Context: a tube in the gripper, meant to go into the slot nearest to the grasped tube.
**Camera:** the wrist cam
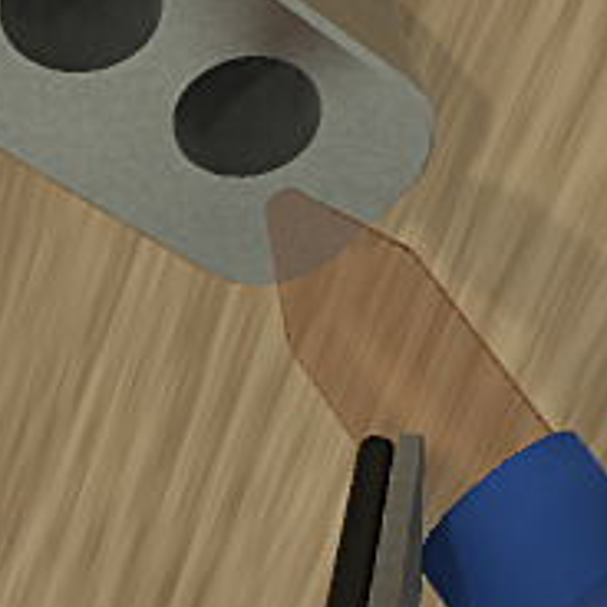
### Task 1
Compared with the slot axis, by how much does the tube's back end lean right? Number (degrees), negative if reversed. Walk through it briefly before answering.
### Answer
Tip at [280, 200]
30 mm back along its center line: [467, 456]
If it were straight, that would be at [330, 443]
The difference has a component of 136.6 px right
At about 12.46 px/mm, that's 136.6 / 12.46 = 11.0 mm
Its back end leans asin(11.0 / 30) = 22° that way, so its tip points left
Answer: 22

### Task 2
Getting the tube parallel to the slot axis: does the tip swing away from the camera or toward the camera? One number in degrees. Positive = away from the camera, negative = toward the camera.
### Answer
21

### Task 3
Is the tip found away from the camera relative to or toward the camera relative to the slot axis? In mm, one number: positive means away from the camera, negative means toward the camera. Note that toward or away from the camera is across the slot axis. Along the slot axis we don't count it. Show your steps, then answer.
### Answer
Tip at [280, 200], slot at [248, 117]
Gap along the axis ≈ 12.3 mm
Pushed straight in, it lands at [264, 122]
Its miss has a component of 8.3 px away from the camera
Scale that way ≈ 8.07 px/mm
Offset = 8.3 / 8.07 = 1.0 mm
Answer: 1.0
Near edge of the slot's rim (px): [236, 58]
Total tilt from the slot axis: 30°
